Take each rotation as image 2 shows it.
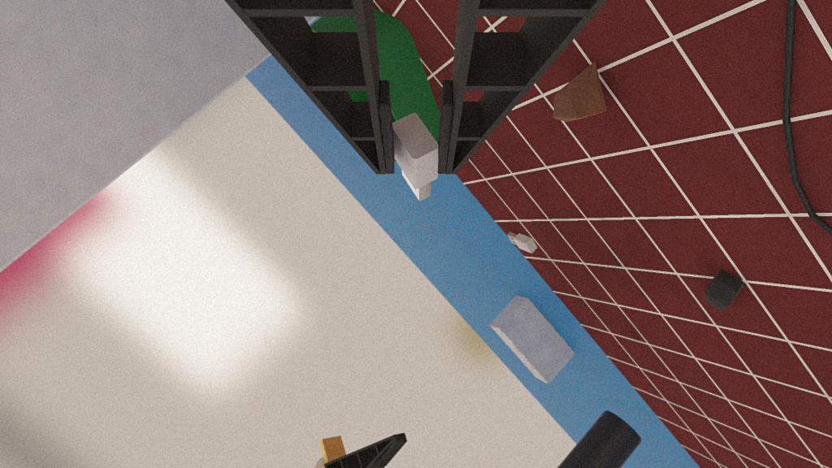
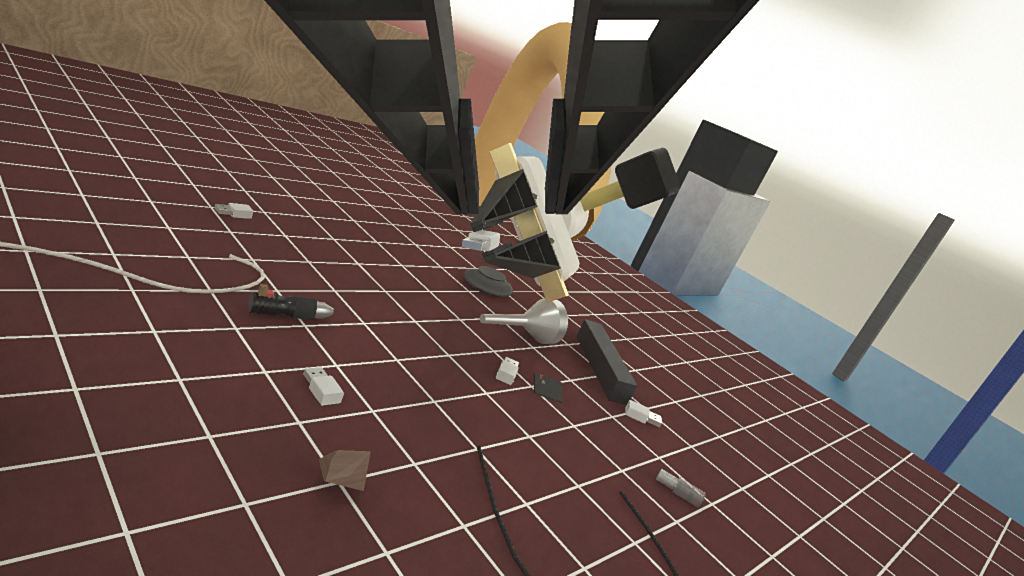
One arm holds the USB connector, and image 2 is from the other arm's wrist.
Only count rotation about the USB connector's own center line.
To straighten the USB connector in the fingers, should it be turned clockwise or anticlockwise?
Anticlockwise
